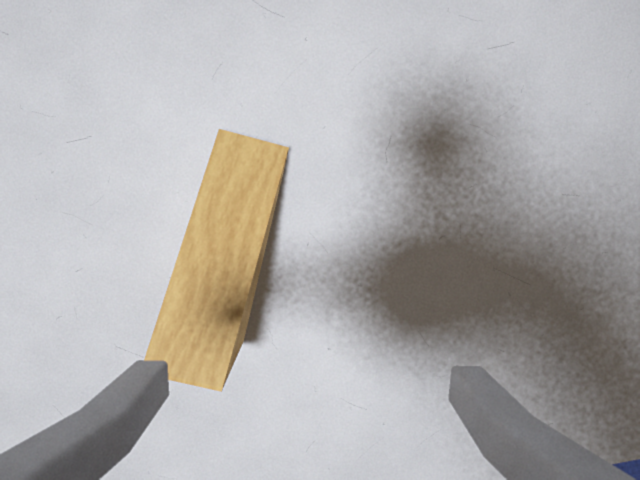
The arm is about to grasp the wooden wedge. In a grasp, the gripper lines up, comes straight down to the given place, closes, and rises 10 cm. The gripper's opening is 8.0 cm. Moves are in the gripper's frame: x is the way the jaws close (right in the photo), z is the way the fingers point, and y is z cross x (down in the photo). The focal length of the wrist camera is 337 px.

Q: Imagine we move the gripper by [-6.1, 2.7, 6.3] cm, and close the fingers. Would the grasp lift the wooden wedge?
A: No.

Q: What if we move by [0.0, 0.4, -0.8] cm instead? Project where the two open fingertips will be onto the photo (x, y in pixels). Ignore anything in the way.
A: [156, 411] and [459, 415]
